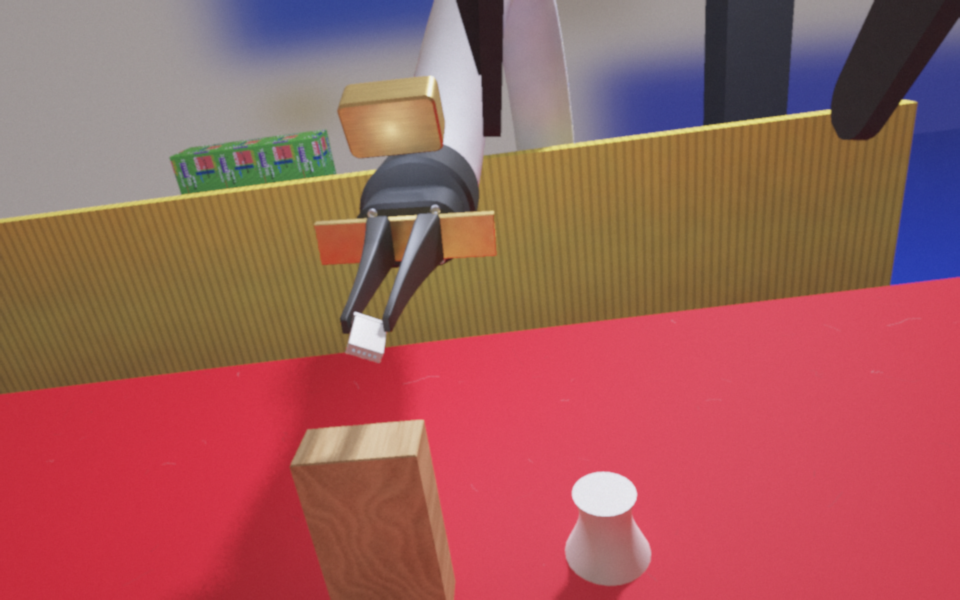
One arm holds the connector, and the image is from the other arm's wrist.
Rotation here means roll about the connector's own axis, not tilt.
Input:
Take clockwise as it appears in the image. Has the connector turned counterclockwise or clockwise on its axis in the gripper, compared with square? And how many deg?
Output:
26 degrees clockwise
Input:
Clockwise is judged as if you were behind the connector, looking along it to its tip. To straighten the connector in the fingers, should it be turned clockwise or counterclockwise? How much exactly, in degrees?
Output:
26 degrees clockwise
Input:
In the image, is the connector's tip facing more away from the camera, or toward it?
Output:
toward
